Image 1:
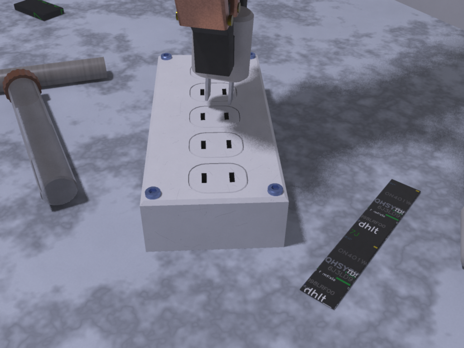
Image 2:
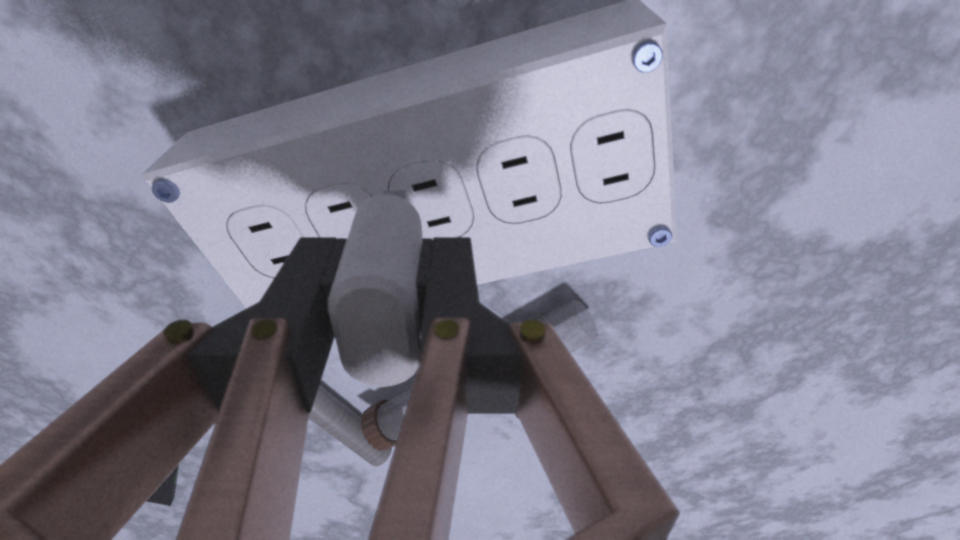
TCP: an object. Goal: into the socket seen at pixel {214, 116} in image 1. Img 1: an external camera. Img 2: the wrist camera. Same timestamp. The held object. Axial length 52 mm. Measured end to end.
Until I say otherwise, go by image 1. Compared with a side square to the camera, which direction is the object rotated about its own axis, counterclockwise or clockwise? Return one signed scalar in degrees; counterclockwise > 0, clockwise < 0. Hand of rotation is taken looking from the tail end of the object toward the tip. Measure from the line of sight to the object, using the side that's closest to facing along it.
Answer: -12.3
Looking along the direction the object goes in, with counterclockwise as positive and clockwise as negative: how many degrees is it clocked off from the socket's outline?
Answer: -15.8°
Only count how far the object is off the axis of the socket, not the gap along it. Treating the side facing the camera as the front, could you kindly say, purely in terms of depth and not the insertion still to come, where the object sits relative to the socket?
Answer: Behind it
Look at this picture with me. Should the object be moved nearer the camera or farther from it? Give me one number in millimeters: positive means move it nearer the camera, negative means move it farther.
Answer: +9.1 mm
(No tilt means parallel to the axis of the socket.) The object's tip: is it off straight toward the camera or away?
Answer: Away, by 3.4°.
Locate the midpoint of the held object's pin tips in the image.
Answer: (218, 100)
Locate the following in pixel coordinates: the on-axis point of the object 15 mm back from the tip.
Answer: (220, 76)
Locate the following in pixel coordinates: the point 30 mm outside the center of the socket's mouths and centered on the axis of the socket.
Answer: (214, 65)
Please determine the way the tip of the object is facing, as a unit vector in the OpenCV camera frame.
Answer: [-0.06, 0.74, 0.67]
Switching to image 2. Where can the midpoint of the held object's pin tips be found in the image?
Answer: (397, 212)
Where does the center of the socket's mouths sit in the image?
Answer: (431, 204)
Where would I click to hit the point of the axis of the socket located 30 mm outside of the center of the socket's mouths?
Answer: (422, 269)
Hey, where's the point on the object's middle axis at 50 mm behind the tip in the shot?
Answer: (376, 334)
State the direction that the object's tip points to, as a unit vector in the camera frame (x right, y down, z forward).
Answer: [-0.05, -0.58, 0.81]
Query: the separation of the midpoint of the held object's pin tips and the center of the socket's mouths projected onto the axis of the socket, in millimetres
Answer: 4.6 mm
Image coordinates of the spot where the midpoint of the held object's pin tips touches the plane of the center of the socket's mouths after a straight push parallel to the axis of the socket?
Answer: (399, 203)
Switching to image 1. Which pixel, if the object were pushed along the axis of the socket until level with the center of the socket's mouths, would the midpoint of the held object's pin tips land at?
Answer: (219, 107)
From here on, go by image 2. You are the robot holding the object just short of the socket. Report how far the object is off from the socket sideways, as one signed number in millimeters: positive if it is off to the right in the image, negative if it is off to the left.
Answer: -9.2 mm
